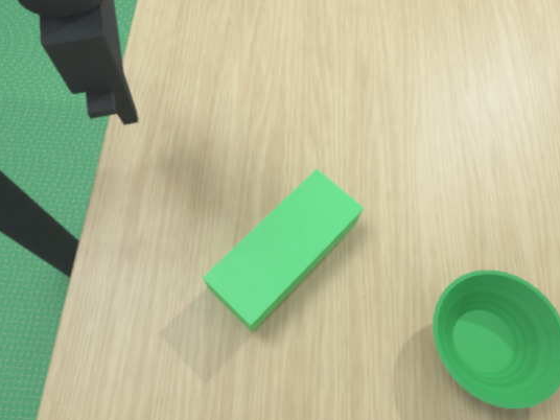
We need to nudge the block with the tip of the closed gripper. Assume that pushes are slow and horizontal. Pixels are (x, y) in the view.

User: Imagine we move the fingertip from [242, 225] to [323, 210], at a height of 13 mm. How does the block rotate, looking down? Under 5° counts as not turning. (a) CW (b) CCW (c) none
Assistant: a
